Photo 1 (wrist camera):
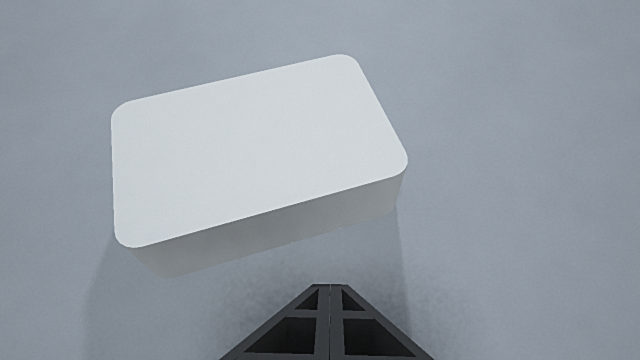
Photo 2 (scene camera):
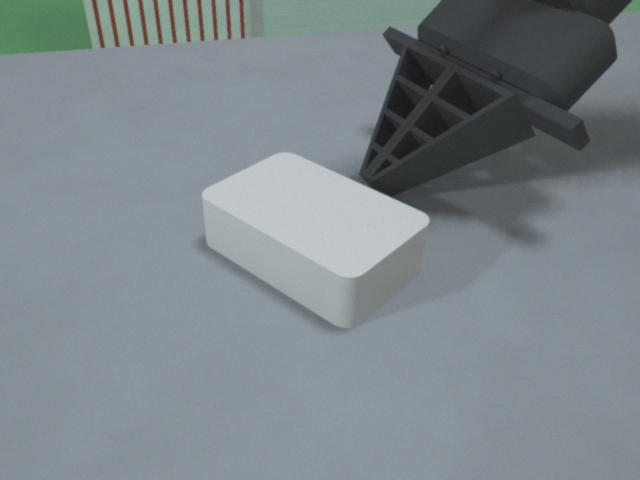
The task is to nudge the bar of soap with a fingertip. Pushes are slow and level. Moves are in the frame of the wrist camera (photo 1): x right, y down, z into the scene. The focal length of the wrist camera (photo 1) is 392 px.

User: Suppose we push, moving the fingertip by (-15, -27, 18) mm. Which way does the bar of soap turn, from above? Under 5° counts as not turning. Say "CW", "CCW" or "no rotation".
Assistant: no rotation

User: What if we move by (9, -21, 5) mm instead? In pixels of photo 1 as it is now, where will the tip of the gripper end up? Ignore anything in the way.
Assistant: (363, 227)
